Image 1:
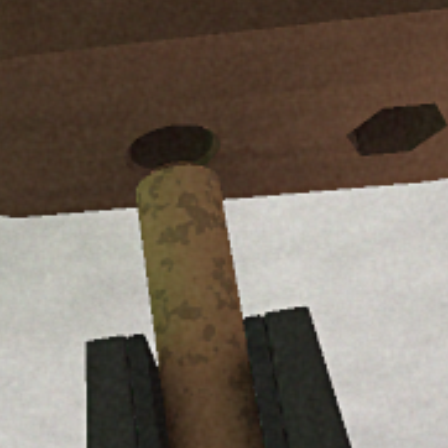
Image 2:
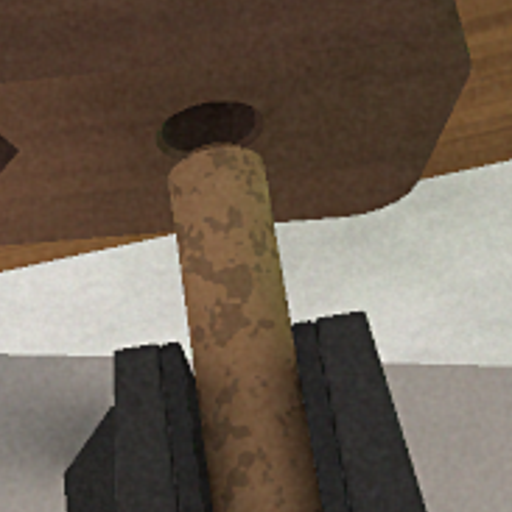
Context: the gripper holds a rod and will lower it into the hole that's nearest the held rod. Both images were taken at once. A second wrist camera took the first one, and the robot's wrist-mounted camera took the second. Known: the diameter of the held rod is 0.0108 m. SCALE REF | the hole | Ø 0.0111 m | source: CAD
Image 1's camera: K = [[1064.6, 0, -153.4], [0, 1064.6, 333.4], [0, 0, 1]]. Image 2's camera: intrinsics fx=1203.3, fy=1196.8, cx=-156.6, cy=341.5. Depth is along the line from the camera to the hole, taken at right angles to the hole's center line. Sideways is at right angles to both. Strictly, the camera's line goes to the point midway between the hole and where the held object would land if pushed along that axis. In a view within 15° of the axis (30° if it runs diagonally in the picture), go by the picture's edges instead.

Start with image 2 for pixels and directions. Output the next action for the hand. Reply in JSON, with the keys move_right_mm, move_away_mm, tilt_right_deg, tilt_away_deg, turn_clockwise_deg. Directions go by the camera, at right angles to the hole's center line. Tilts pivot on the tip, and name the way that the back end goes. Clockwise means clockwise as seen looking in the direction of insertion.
{"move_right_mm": 0.0, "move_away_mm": 0.0, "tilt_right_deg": 0, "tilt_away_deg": 0, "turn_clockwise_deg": 0}
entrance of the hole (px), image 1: [171, 152]
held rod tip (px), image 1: [175, 176]
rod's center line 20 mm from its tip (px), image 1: [195, 309]
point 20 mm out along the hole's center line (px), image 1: [191, 281]
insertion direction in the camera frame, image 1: [0.00, -0.91, 0.42]
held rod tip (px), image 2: [213, 160]
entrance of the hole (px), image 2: [209, 132]
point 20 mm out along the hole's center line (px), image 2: [231, 278]
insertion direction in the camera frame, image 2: [0.00, -0.91, 0.42]
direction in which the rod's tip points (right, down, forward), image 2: [0.00, -0.91, 0.42]
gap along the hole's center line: 3.9 mm
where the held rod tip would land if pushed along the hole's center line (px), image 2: [209, 132]
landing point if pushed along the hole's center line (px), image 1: [171, 151]
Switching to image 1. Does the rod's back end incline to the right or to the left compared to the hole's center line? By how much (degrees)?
0°
